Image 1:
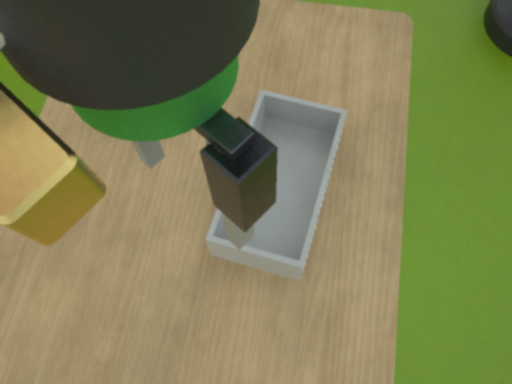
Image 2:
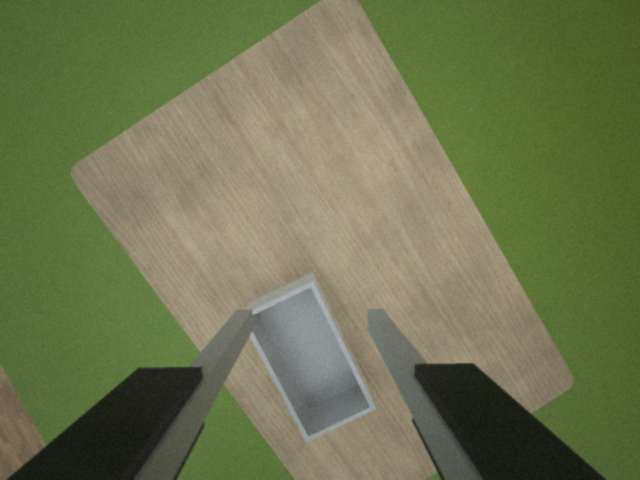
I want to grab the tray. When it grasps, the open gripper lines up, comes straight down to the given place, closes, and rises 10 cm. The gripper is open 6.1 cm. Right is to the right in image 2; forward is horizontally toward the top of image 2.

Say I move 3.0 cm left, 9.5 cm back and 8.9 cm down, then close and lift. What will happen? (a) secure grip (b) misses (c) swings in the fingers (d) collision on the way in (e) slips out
a
